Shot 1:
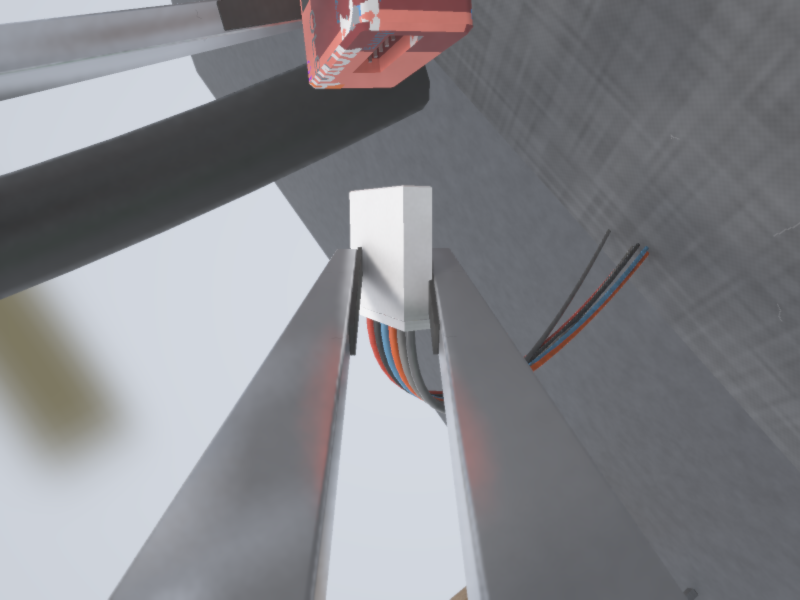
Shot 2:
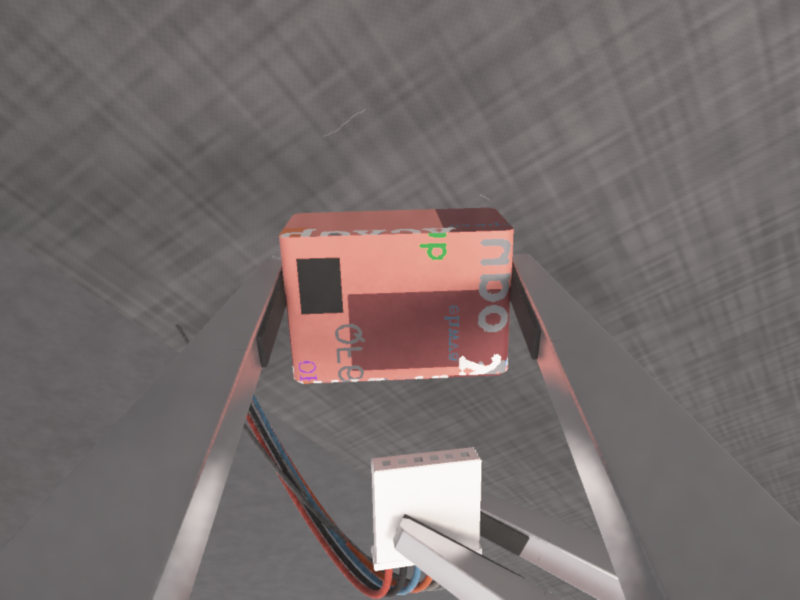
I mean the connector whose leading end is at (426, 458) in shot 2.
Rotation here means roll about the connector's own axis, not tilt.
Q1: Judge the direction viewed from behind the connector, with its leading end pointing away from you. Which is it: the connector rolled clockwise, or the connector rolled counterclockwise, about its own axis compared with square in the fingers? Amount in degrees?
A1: 26° clockwise
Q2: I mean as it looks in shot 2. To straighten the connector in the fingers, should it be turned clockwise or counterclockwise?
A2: Clockwise
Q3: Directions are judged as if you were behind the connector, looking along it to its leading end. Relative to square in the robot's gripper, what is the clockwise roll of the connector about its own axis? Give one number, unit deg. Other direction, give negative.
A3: 26
